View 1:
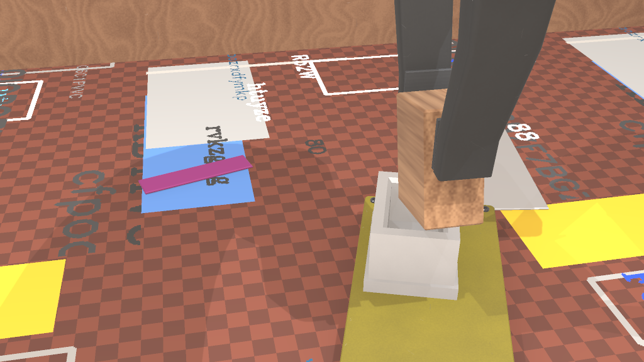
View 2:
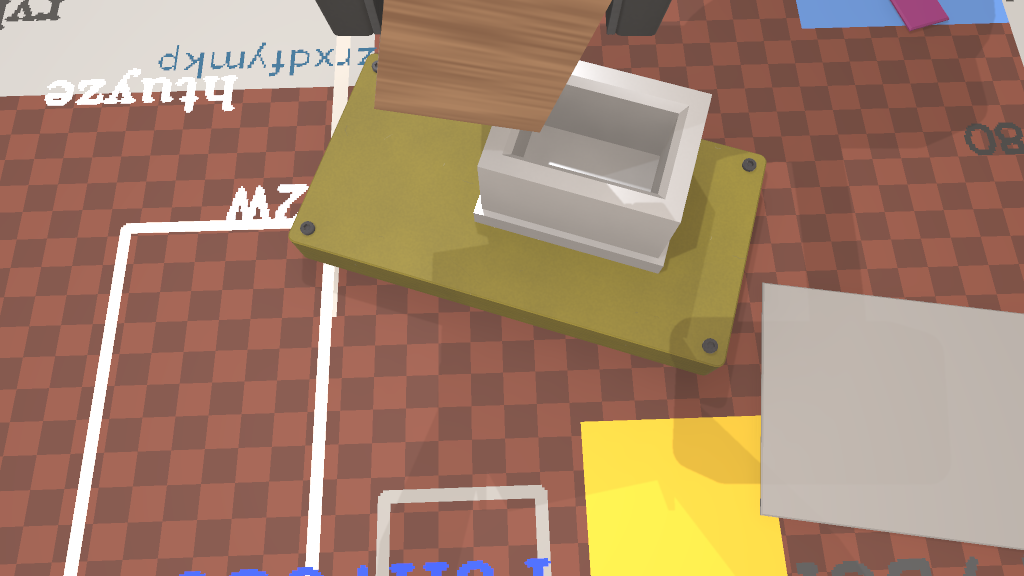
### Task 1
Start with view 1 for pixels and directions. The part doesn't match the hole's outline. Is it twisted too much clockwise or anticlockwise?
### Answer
anticlockwise
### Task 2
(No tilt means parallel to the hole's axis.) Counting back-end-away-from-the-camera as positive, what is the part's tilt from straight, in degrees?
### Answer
13.4 degrees
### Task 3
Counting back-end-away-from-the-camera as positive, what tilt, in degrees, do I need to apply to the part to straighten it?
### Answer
-13.4 degrees
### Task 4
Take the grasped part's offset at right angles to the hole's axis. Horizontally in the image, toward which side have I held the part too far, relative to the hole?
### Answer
The right.
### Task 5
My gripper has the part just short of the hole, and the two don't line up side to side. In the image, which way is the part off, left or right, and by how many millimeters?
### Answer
Right, 10.3 mm
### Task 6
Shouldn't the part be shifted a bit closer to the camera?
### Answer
No
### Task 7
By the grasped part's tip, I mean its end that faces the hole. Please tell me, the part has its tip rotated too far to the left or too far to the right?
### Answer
Too far to the right.
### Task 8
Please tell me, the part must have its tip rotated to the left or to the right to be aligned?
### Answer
To the left.
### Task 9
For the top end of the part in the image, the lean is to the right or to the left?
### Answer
left
